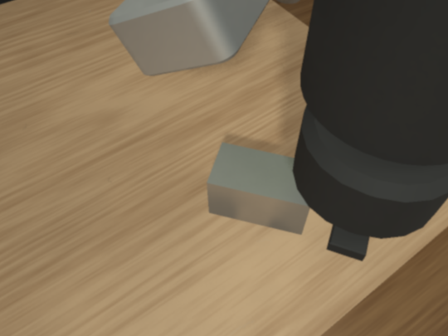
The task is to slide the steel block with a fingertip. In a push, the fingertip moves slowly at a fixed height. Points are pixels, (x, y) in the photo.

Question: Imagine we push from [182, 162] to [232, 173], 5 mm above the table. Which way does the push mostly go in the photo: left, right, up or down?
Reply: right

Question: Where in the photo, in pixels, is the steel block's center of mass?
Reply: [262, 188]

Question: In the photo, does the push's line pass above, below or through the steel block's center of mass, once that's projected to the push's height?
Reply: Above it

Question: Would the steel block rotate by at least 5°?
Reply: Yes
